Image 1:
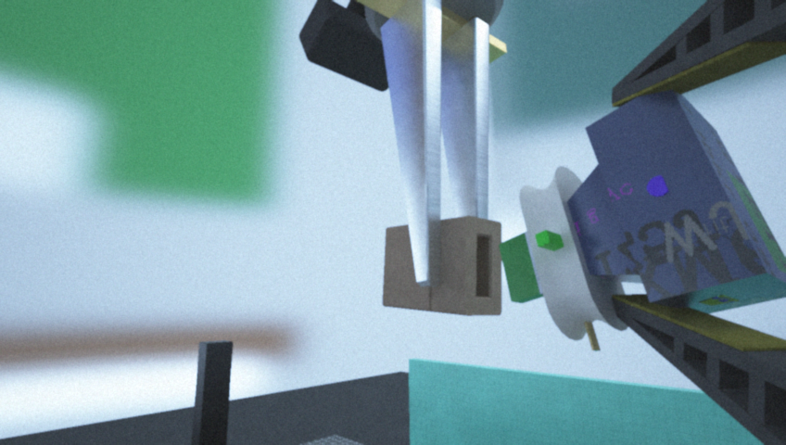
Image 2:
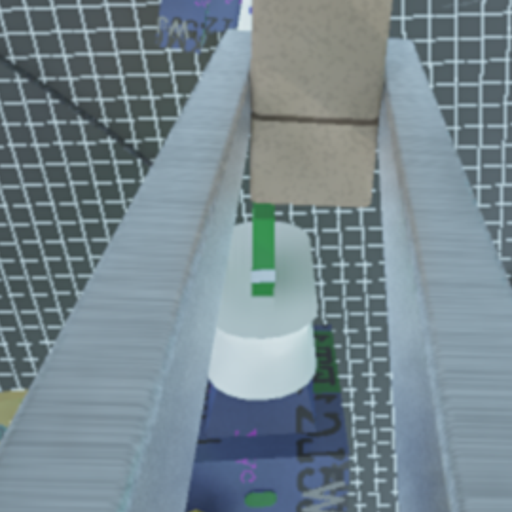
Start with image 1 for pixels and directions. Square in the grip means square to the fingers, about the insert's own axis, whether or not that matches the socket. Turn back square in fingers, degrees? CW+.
-16°
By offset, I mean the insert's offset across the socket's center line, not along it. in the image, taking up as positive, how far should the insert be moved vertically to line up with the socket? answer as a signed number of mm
+2 mm
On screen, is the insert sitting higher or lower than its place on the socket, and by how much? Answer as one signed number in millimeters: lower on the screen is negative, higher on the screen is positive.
-2 mm
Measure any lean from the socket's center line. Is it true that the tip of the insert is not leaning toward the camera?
No
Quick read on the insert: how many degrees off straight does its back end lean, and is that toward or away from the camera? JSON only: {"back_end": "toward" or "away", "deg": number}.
{"back_end": "away", "deg": 3}
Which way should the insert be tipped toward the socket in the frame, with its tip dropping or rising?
rising
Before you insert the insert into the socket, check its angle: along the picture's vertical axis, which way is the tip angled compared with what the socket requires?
Down
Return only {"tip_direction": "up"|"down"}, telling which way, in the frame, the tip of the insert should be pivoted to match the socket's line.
{"tip_direction": "up"}
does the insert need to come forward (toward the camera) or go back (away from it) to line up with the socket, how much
back, 9 mm
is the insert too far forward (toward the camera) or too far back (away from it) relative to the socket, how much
too far forward, 9 mm
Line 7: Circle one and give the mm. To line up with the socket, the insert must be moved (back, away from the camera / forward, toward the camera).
Back, away from the camera, 9 mm
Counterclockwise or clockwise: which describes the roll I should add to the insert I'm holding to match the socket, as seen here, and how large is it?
Counterclockwise, 5°.
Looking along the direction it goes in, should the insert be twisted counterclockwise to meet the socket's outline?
Yes.
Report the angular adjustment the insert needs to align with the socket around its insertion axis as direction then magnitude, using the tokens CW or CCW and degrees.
CCW 5
